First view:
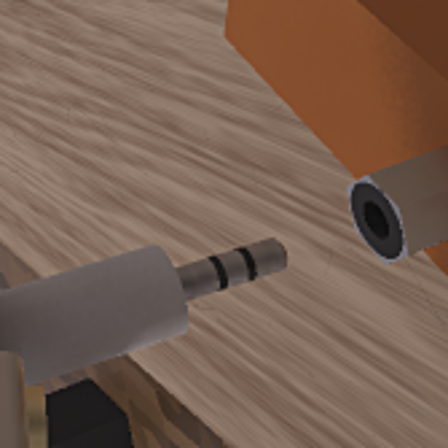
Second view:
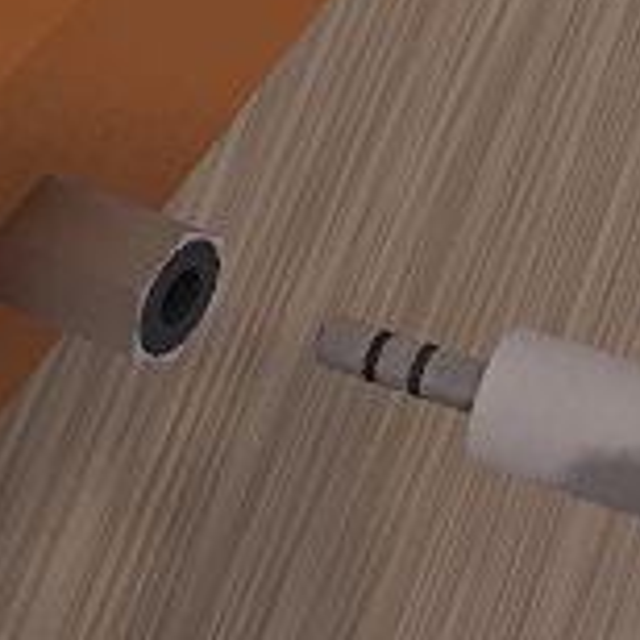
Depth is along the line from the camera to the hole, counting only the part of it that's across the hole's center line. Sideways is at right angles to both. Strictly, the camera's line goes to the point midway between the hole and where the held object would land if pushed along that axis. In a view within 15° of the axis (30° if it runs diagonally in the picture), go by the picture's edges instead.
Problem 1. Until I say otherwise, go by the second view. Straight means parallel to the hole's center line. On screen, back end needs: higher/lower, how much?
Lower, 3°
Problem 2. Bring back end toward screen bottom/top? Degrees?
Toward screen bottom, 3°
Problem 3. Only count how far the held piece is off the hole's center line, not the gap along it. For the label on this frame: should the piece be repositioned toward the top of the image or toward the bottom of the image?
Bottom
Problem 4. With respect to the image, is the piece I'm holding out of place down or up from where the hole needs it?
up
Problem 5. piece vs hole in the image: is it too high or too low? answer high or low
high
